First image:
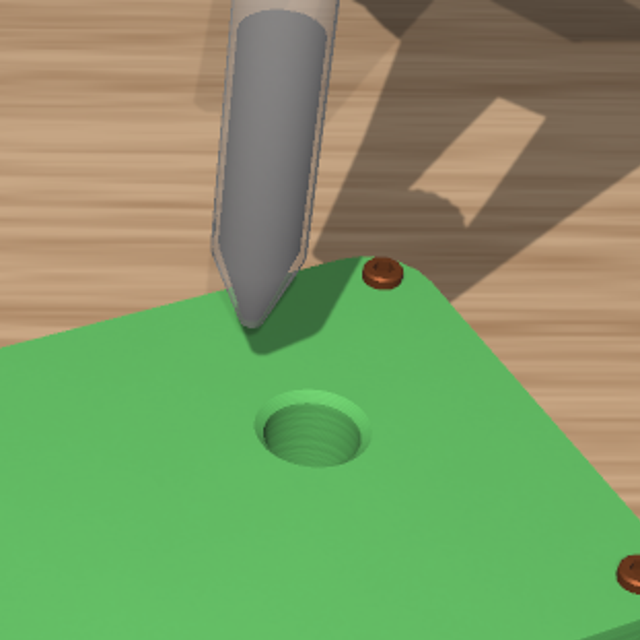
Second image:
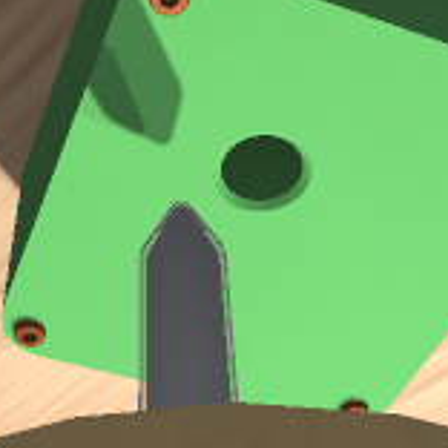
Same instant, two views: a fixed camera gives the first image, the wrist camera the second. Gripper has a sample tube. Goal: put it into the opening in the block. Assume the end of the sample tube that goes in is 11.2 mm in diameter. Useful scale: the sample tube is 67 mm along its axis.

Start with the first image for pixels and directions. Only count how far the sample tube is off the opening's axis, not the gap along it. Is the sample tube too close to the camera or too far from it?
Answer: Too far
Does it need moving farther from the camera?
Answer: No.
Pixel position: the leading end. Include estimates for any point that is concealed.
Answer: (251, 320)
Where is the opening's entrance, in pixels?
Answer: (313, 427)
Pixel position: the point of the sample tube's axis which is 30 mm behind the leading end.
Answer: (275, 95)
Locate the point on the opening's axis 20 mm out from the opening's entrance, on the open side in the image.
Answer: (331, 290)
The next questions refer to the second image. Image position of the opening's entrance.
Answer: (262, 173)
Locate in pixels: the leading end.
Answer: (181, 208)
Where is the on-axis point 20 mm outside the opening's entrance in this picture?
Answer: (274, 269)
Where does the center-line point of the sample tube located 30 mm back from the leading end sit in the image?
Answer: (187, 374)
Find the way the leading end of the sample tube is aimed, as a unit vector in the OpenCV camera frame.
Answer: [-0.01, -0.68, 0.74]
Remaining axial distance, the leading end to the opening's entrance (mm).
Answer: 8.7 mm
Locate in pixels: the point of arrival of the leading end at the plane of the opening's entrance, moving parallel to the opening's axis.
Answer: (179, 169)
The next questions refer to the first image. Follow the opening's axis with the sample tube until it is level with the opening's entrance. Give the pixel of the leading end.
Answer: (245, 378)
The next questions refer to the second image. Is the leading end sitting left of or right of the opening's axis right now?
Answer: Left
